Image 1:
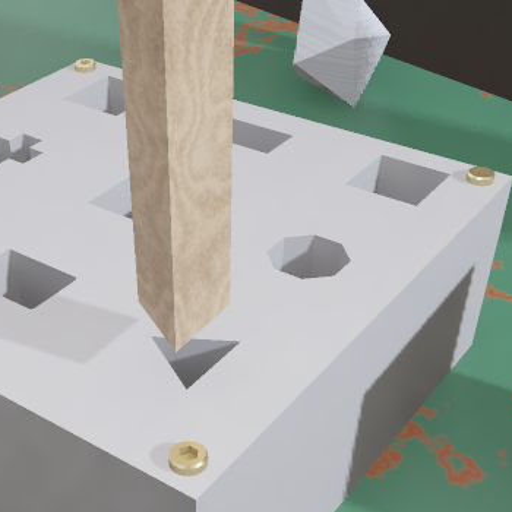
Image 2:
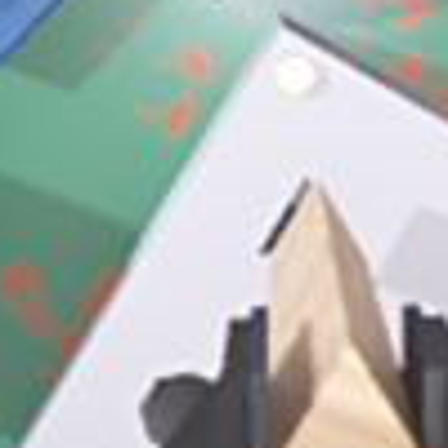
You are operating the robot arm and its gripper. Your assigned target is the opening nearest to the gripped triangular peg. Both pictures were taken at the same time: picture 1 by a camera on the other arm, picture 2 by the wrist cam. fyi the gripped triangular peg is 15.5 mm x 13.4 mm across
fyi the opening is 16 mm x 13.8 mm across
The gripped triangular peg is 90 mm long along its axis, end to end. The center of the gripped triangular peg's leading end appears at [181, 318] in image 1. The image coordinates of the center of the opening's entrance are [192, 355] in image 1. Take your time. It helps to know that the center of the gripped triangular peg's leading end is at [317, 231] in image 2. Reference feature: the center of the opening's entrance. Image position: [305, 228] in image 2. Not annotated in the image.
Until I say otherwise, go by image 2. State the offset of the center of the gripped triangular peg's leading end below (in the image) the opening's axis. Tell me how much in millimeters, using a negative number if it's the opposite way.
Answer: -1.4
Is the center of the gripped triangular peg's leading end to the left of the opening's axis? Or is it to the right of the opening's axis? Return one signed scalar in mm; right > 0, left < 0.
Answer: 1.6
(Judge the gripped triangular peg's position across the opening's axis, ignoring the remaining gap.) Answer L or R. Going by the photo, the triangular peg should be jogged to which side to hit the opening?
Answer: L
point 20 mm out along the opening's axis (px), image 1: [190, 255]
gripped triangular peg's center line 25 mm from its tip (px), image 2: [323, 269]
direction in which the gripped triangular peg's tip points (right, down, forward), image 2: [0.02, 0.00, 1.00]
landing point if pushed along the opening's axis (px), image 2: [315, 220]
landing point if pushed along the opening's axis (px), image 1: [182, 359]
